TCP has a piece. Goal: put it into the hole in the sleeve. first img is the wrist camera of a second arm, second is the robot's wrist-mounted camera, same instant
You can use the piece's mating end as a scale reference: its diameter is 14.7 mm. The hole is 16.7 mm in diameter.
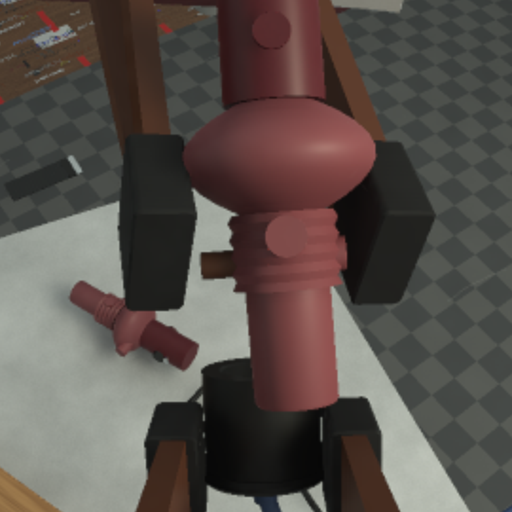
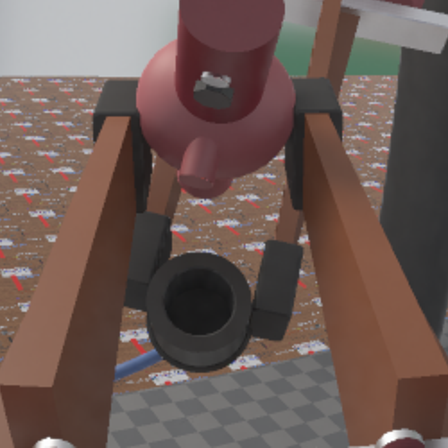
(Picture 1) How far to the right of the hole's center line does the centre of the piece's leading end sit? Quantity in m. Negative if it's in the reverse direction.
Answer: +0.0068

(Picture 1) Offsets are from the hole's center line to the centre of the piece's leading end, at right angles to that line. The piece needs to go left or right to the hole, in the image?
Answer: Left

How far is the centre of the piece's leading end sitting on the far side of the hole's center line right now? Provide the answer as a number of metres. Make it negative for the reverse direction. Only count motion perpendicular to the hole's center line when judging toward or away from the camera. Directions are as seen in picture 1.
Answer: -0.0327

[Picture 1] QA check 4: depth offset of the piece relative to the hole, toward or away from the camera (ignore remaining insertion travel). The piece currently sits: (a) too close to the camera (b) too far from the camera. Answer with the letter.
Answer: a

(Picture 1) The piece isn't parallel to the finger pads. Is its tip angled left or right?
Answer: right

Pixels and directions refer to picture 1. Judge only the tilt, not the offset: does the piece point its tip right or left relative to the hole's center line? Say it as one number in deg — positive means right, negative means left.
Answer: +3

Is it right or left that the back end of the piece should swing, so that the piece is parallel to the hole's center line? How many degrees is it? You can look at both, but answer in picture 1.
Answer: right, 3°

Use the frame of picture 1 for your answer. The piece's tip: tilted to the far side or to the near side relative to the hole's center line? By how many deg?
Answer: near side, 2°

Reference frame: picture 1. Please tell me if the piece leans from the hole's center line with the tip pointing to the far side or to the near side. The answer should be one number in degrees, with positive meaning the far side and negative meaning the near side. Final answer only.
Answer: -2
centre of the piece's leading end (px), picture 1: (297, 402)
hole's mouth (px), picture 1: (260, 368)
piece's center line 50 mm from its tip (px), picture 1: (274, 112)
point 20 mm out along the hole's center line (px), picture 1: (258, 273)
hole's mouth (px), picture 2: (199, 301)
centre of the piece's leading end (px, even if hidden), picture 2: (205, 172)
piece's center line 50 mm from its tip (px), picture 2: (219, 85)
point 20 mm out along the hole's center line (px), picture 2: (198, 279)
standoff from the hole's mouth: 0.0006 m
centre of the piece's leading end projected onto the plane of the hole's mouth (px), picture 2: (205, 173)
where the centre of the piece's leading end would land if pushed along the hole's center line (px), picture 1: (297, 405)

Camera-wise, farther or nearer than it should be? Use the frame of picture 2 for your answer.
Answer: Farther

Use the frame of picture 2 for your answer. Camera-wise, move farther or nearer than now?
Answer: Nearer
